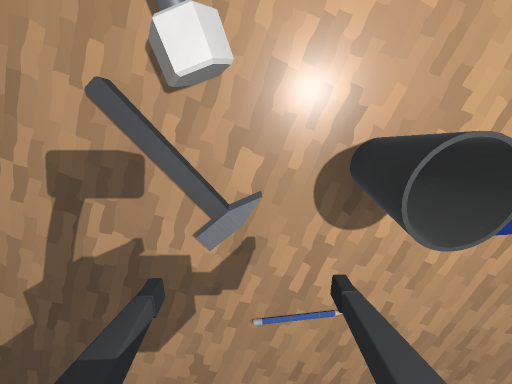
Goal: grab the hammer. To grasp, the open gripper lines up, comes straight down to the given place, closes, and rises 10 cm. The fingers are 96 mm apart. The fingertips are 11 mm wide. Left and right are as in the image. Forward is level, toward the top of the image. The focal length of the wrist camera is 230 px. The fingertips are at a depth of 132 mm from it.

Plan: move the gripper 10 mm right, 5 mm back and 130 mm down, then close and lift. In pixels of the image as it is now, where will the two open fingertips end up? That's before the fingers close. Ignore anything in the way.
(214, 209) and (299, 208)

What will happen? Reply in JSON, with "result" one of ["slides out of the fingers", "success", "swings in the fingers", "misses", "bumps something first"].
{"result": "bumps something first"}
